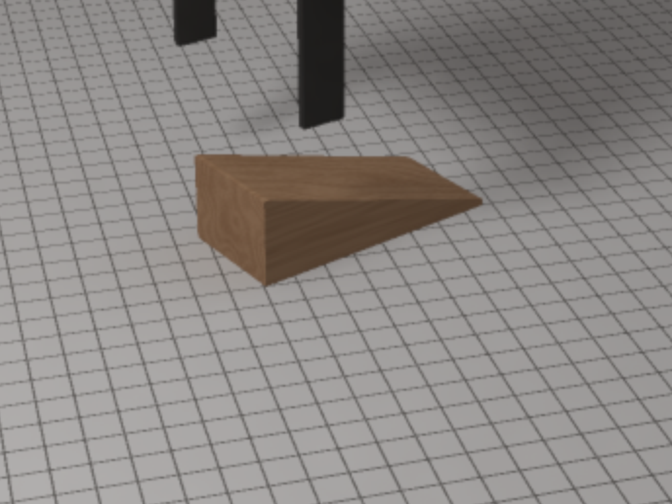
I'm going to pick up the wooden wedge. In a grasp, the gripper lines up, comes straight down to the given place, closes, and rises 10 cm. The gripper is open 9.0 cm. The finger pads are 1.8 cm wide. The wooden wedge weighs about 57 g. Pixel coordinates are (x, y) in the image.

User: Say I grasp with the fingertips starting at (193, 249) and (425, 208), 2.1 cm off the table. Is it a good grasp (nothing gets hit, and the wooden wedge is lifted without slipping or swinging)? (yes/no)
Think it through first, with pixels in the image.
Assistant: Way in: clear.
The fingers overlap it by 1.4 cm from their tips.
They meet a corner or a slope.
That's too steep for friction to hold.
Answer: no
